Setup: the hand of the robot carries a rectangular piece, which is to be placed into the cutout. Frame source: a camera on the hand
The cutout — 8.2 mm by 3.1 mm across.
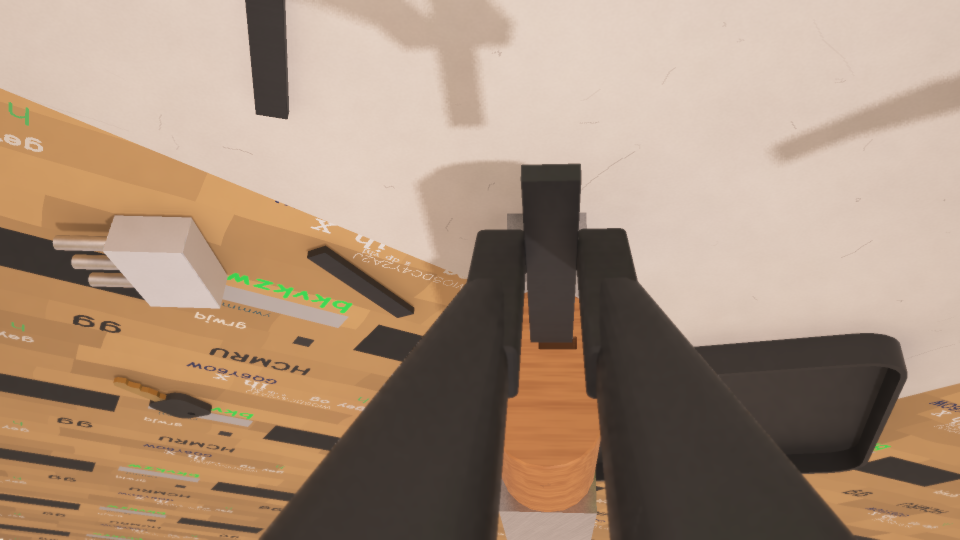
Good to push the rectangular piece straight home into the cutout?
Not yet. Move the rectangular piece 1 mm right and 7 mm away from the camera. Then push it straight in.
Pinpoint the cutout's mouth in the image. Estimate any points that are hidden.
(557,342)
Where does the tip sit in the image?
(551,335)
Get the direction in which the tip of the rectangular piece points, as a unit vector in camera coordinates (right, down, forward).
[0.08, 0.50, 0.86]
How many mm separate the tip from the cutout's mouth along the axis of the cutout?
19 mm
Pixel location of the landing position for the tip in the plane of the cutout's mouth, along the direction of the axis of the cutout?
(551,374)
